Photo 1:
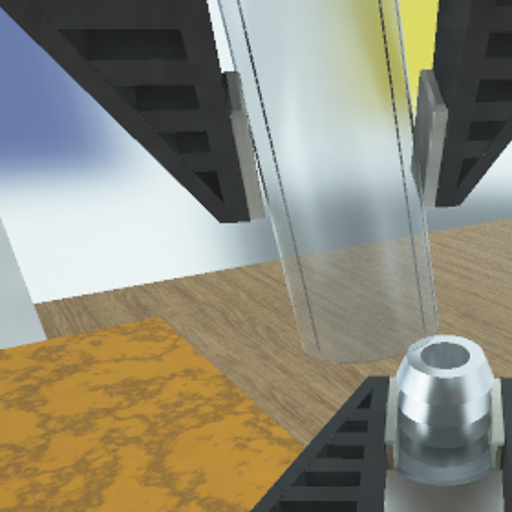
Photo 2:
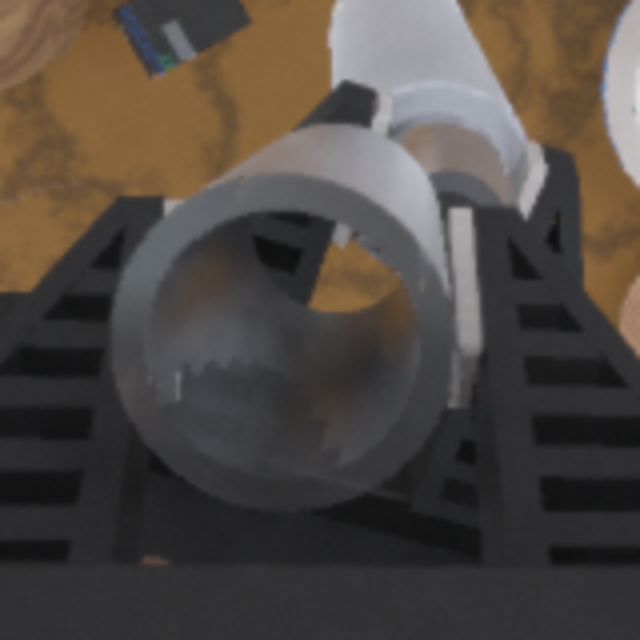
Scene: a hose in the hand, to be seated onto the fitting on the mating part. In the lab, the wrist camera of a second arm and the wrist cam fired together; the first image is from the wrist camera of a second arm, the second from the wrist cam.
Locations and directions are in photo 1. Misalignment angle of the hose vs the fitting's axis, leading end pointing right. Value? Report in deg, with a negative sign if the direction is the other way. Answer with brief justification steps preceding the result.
Leading end at (371, 335)
30 mm back along its center line: (329, 104)
If it were straight, that would be at (353, 109)
The difference has a component of 27.6 px left
At about 8.62 px/mm, that's 27.6 / 8.62 = 3.2 mm
Its tail end leans asin(3.2 / 30) = 6° that way, so its leading end points right
Final answer: 6

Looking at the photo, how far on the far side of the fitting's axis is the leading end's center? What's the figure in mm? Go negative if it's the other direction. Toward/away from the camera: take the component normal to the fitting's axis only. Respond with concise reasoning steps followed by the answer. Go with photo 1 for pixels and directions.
Photo 1: leading end at (371, 335), fitting at (445, 355)
Photo 2: leading end at (336, 230), fitting at (447, 229)
Let g be the gap along the axis, d the offset away from photo 1's camera, and s the offset to the right in photo 1
s ≈ -10.9 mm
In photo 1 it looks 2.7 mm out along the axis: 0.84 g + 0.54 d + 0.04 s = 2.7
In photo 2 it looks -2.6 mm out along the axis: 0.32 g - 0.83 d + 0.46 s = -2.6
Solving: g = 4.5 mm, d = -1.2 mm
Final answer: -1.2

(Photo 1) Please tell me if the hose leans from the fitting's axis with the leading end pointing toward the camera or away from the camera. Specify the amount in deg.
Toward, 9 degrees

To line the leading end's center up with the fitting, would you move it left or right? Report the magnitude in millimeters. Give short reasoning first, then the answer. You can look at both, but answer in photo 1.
Leading end at (371, 335), fitting at (445, 355)
Gap along the axis ≈ 4.4 mm
Pushed straight on, it lands at (373, 361)
Its miss has a component of 72.0 px left
Scale that way ≈ 6.62 px/mm
Offset = 72.0 / 6.62 = 10.9 mm
Final answer: Right, 10.9 mm
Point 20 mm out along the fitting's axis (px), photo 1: (446, 228)
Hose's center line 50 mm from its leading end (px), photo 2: (285, 340)
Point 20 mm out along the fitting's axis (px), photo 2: (466, 303)
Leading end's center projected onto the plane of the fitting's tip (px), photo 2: (335, 215)
